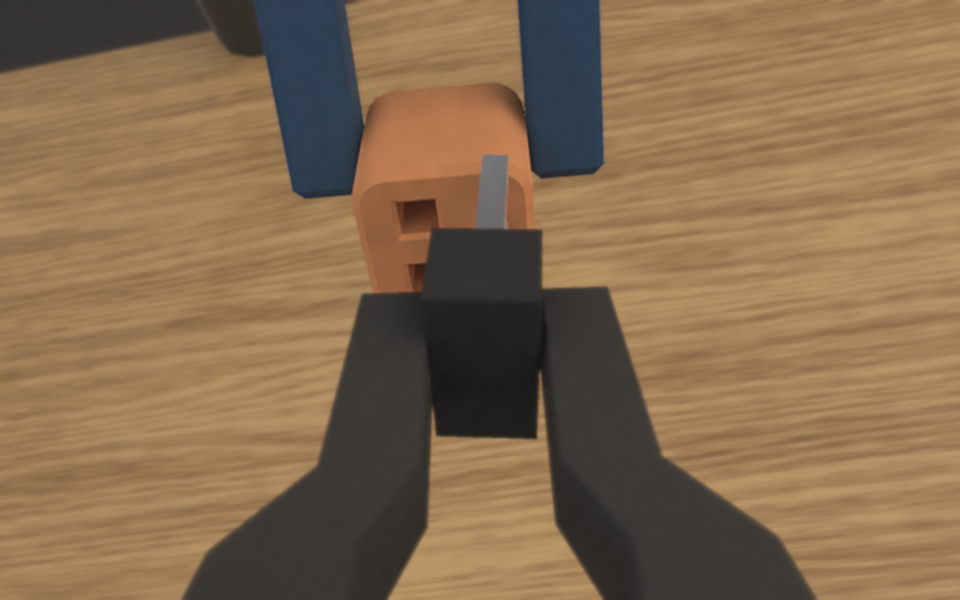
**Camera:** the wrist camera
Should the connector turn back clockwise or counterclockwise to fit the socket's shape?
counterclockwise
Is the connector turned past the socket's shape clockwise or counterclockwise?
clockwise
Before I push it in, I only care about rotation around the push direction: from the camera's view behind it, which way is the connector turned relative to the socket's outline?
Clockwise
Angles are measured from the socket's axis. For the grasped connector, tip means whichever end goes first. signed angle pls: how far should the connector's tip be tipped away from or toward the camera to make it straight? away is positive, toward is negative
+3°
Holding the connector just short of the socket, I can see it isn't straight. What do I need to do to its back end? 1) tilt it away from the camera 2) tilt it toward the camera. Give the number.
2
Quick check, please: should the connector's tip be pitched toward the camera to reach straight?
No
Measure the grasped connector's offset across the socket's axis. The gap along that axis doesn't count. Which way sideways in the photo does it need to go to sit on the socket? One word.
left
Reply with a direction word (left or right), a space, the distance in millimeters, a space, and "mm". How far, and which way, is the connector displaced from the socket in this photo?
right 10.9 mm
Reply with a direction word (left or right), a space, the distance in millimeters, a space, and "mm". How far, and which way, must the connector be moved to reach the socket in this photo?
left 10.9 mm
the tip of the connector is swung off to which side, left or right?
right
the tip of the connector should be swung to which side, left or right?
left
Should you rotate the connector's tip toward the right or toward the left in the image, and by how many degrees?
Toward the left, 4°
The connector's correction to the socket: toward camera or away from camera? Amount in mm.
Away from camera, 10.8 mm.
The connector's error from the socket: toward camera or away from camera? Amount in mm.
Toward camera, 10.8 mm.
